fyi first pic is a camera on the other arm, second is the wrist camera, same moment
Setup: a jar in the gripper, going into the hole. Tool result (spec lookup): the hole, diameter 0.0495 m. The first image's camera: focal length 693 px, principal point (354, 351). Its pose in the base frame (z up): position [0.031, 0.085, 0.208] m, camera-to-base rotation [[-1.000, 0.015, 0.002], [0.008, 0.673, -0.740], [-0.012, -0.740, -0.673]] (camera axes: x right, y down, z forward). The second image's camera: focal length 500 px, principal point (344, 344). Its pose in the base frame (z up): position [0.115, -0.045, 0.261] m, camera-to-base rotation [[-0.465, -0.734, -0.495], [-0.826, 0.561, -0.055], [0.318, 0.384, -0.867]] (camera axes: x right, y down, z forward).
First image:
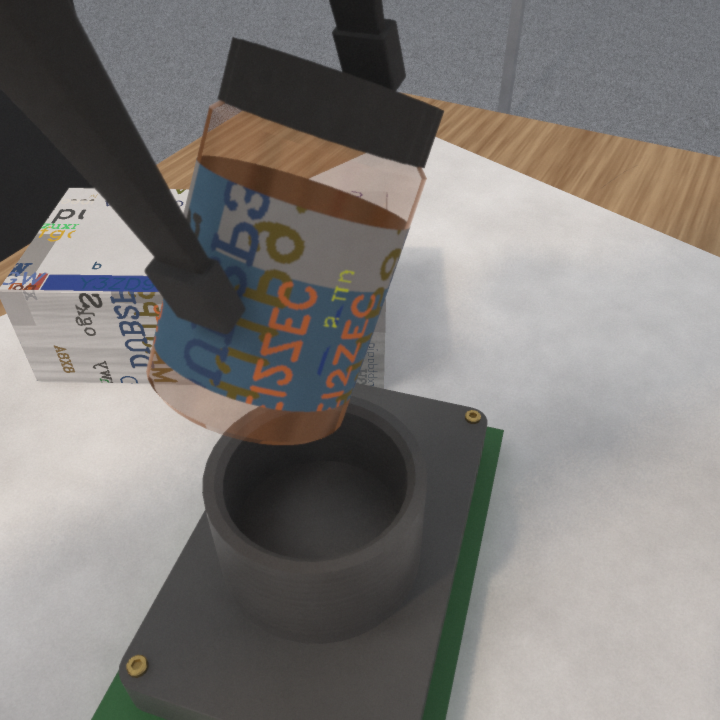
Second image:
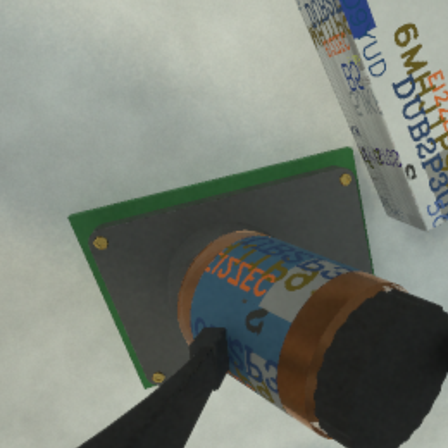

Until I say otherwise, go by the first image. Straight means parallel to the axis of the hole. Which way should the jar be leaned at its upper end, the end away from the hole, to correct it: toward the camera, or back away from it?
Toward the camera
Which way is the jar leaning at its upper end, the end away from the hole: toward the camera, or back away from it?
Back away from it
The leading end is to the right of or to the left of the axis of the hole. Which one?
Left
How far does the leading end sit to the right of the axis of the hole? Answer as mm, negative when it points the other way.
-15
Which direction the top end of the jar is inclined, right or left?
It is inclined to the right.
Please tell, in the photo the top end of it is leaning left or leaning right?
right
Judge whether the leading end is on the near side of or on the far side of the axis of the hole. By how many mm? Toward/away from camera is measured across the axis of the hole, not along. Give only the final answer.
Far side, 4 mm
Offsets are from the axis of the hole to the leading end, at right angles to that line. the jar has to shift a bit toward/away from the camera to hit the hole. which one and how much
toward, 4 mm
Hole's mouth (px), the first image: (315, 472)
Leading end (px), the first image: (245, 396)
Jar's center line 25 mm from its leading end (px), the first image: (273, 301)
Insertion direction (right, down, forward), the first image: [0.01, 0.74, 0.67]
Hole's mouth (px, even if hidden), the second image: (244, 308)
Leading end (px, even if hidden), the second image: (235, 296)
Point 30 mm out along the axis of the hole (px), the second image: (256, 334)
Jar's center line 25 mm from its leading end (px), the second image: (281, 319)
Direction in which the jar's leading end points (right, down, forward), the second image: [-0.73, -0.37, 0.58]
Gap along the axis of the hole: 27 mm
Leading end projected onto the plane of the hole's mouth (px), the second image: (226, 276)
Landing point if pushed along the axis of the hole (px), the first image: (257, 466)
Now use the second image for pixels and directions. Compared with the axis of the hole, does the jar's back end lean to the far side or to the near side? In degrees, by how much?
Far side, 15°
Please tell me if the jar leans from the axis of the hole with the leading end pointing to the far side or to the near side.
Near side
